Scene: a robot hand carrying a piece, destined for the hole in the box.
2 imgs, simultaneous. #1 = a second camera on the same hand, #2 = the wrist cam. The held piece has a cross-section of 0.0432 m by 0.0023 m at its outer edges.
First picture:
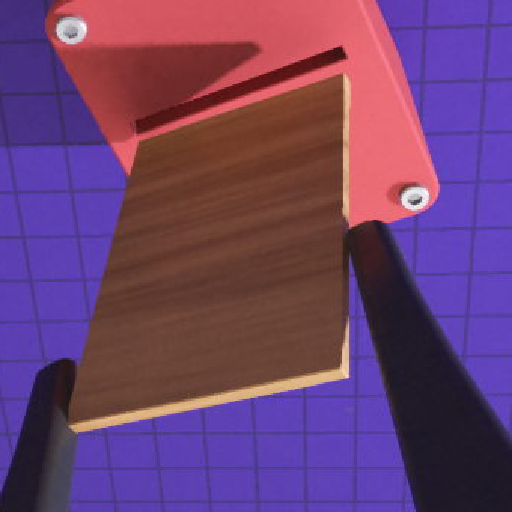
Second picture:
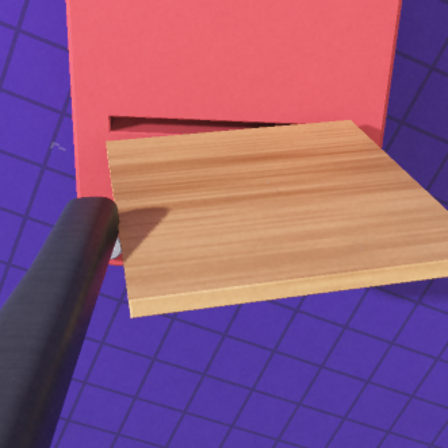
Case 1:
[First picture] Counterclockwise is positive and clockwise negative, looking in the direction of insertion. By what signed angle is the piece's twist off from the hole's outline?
+4°
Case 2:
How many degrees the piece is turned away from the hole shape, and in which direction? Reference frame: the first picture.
4° counterclockwise
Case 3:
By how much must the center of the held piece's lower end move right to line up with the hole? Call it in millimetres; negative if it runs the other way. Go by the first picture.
-0.7
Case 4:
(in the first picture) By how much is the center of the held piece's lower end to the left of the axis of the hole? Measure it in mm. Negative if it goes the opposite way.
-0.7
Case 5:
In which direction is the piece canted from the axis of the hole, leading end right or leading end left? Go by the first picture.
Right
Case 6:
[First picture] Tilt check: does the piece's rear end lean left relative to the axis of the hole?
Yes
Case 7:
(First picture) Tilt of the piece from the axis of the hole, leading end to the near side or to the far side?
Near side
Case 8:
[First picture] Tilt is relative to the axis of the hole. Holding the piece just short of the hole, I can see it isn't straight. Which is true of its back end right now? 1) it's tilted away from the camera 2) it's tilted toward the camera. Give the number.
1
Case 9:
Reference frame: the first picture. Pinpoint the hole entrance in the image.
(235, 91)
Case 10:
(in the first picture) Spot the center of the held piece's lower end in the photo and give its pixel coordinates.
(239, 112)
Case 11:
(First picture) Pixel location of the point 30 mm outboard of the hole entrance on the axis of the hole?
(235, 188)
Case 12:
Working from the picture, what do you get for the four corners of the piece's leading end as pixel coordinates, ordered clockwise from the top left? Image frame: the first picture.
(138, 140), (344, 71), (349, 81), (144, 148)
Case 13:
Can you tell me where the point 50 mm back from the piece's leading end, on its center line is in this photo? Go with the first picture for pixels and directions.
(206, 346)
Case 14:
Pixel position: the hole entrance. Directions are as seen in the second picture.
(232, 129)
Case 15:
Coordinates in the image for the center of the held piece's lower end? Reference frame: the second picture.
(231, 136)
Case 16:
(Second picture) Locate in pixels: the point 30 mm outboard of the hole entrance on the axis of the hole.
(236, 205)
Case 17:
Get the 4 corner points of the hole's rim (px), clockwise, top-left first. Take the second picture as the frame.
(110, 116), (352, 126), (350, 141), (110, 131)
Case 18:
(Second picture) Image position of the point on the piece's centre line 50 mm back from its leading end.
(301, 253)
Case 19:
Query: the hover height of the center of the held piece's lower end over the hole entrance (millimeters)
5.8 mm
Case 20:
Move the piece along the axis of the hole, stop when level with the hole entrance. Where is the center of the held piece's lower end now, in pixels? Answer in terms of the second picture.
(231, 123)
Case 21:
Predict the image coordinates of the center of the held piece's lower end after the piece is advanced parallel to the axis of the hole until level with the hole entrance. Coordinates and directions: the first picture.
(239, 95)
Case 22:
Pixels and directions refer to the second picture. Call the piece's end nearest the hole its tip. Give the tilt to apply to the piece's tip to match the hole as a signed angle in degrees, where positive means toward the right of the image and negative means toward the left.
+9°
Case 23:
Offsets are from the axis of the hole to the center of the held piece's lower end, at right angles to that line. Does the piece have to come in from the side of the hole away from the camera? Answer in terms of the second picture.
No
